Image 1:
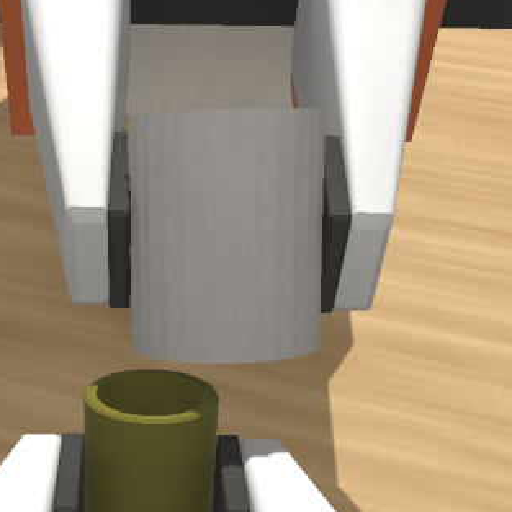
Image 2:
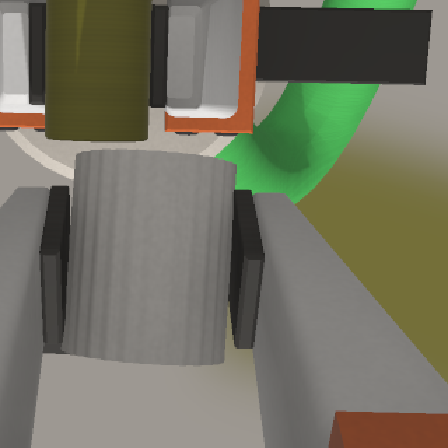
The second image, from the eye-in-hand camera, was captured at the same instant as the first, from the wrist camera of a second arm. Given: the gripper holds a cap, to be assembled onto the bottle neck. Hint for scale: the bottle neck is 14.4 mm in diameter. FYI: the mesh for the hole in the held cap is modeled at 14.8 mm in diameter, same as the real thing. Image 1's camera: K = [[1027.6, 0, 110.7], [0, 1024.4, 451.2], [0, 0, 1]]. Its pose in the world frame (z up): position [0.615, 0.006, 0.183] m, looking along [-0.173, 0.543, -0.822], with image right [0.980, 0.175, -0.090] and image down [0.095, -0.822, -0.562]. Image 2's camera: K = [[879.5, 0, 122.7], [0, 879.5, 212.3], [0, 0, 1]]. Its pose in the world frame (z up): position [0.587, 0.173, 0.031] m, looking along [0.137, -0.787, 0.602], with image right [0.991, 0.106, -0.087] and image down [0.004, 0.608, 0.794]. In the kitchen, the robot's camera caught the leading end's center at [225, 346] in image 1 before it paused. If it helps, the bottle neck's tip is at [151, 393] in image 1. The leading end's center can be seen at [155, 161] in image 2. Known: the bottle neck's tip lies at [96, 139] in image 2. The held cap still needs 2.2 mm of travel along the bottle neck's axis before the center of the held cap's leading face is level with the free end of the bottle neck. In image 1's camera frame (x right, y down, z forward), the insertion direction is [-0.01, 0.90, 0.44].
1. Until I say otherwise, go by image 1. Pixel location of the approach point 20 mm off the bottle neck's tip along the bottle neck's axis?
[156, 204]

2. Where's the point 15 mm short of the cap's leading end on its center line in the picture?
[225, 210]

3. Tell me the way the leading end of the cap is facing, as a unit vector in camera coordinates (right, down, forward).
[0.03, 0.96, 0.26]

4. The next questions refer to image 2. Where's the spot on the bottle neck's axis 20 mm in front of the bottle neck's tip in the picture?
[93, 280]

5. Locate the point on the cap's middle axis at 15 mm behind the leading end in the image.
[147, 277]

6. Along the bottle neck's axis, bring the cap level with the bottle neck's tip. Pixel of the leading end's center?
[156, 144]

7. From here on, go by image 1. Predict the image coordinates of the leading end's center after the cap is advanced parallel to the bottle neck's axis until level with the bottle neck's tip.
[223, 365]

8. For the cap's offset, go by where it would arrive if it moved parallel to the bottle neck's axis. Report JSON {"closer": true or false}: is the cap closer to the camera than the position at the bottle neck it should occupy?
{"closer": false}

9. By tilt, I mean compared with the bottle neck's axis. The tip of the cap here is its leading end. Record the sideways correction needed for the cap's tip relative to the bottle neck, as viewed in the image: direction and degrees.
Left, 3.0°

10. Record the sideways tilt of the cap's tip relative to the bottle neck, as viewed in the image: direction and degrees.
Right, 3.0°

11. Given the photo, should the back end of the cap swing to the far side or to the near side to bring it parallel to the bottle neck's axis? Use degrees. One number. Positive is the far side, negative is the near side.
-11.0

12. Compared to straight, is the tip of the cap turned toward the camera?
Yes

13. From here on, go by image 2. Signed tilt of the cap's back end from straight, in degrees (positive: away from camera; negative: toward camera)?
-11.0°

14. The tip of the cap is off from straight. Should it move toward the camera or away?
toward
